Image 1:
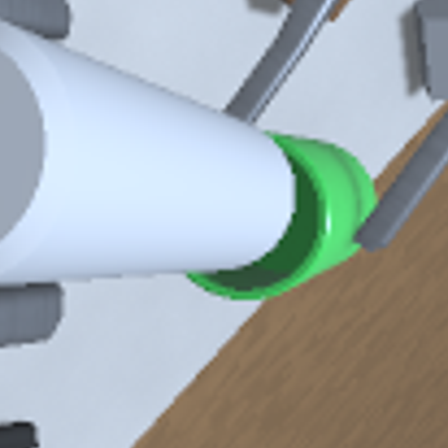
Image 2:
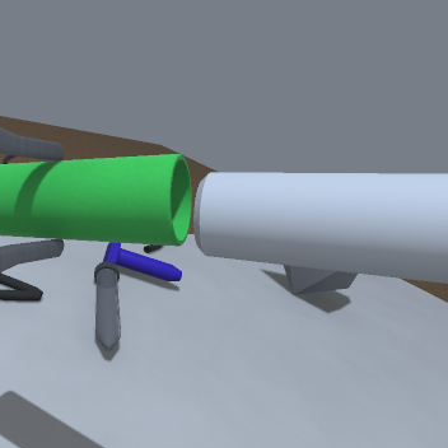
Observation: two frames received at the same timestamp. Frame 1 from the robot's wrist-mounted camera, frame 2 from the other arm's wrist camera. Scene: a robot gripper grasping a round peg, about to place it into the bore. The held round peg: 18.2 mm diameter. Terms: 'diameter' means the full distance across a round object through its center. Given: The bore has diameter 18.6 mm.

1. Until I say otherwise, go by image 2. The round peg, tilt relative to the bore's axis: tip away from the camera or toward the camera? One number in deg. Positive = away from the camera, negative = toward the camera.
2
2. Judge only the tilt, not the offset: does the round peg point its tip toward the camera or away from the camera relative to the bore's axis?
away
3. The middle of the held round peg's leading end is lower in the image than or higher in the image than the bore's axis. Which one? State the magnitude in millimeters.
3.0 mm lower
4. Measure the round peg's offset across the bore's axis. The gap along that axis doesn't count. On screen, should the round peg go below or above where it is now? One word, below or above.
above
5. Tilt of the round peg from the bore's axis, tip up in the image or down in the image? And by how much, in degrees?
3° up
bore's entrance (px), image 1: (242, 214)
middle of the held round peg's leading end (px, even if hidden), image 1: (219, 194)
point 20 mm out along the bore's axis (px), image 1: (209, 219)
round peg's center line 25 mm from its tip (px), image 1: (168, 185)
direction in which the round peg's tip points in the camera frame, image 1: [0.38, 0.07, 0.92]
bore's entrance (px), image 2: (181, 199)
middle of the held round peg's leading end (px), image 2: (202, 213)
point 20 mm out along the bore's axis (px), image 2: (284, 199)
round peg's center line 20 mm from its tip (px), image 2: (312, 220)
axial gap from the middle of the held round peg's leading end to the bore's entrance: 4.6 mm
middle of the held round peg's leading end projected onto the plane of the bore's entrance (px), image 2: (180, 213)
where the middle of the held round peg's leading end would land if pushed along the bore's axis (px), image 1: (227, 193)
